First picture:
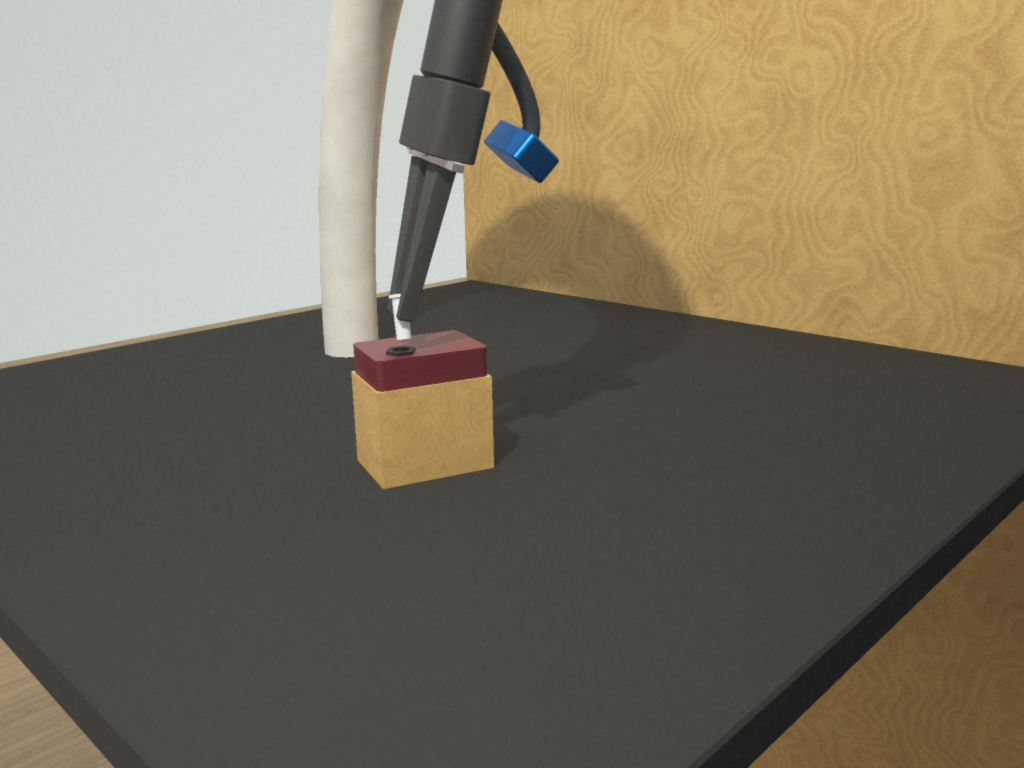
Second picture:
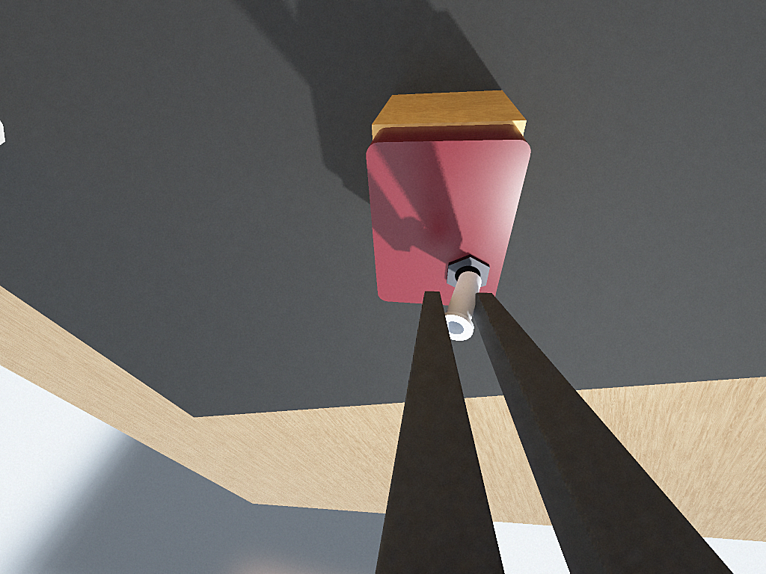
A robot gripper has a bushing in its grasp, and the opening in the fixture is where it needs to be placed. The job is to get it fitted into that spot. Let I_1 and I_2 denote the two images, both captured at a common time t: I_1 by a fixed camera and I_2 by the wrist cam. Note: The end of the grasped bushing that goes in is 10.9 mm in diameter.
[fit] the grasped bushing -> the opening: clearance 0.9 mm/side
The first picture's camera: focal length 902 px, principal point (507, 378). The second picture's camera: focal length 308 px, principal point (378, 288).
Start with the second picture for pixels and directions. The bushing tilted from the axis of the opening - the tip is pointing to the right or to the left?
Right
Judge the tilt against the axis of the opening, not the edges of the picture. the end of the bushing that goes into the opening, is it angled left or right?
right
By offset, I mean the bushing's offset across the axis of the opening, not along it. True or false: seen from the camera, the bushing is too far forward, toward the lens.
True
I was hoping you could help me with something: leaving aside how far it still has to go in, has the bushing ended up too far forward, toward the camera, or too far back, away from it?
forward
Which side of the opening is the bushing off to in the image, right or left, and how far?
Right, 0.9 mm
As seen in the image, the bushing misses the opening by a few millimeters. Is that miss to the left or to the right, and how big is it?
To the right, 0.9 mm
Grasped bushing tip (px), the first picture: (404, 339)
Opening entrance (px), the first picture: (400, 349)
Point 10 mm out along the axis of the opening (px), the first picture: (400, 336)
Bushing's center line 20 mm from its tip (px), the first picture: (400, 312)
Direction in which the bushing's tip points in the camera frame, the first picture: [0.12, 0.99, 0.06]
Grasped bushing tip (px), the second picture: (469, 280)
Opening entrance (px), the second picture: (467, 275)
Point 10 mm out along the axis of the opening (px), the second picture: (468, 288)
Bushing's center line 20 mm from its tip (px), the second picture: (461, 307)
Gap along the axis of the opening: 7.6 mm
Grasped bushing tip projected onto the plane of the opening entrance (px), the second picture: (468, 271)
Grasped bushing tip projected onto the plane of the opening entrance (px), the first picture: (404, 348)
